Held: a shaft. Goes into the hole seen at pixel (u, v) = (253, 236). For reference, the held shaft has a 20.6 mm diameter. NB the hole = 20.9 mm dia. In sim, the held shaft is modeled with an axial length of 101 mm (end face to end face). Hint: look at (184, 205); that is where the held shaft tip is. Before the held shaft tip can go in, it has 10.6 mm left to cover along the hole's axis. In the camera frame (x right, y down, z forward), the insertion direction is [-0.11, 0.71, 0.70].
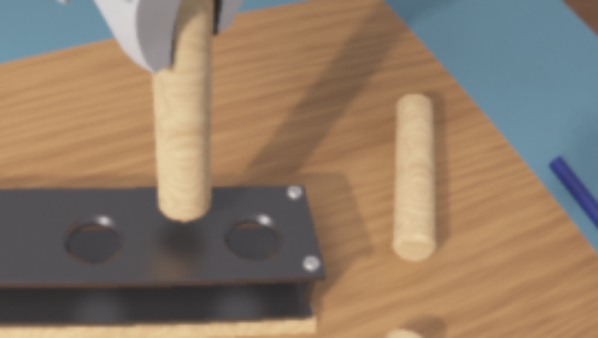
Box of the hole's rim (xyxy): [228, 217, 278, 256]
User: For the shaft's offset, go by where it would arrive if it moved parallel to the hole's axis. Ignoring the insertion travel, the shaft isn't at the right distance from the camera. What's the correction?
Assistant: Bring it closer to the camera.
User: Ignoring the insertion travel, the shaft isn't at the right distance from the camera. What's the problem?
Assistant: It's too far from the camera.
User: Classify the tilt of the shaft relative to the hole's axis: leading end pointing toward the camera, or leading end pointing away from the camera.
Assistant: Toward
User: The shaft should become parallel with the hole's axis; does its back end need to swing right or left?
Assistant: Right
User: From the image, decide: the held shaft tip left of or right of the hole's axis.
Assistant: Left
